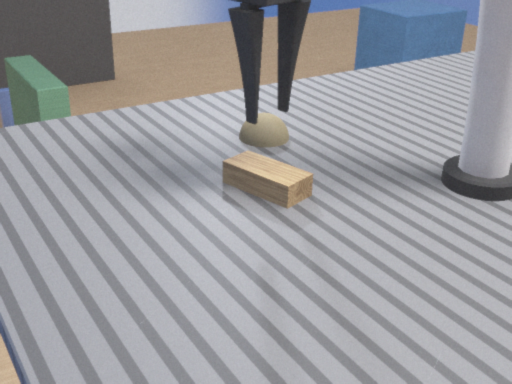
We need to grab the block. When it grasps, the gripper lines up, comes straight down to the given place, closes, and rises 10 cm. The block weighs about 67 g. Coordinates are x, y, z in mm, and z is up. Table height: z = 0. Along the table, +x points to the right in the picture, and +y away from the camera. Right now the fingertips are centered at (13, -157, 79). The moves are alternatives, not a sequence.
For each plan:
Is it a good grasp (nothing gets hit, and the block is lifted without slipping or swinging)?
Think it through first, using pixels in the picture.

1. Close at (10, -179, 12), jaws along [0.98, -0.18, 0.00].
Open fingertips: (241, 178) and (286, 182)
Their height above the table: 12 mm
Way in: a finger hits the block at (241, 164).
Answer: No.

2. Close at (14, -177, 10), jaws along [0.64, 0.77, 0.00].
Open fingertips: (252, 187) and (280, 173)
Their height above the table: 10 mm
Way in: clear.
The fingers overlap it by 16 mm from their tips.
Width at the pads: 43 mm
Once gripped, the pads press on it head-on.
Weight: about 67 g
Center of mass: (266, 178), 1 mm horizontally from the middle of where it's gripped
The pads can hold that.
Answer: Yes.

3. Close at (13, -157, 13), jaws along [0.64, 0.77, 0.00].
Open fingertips: (251, 178) and (279, 164)
Their height above the table: 13 mm
Way in: a finger hits the block at (247, 165).
Answer: No.
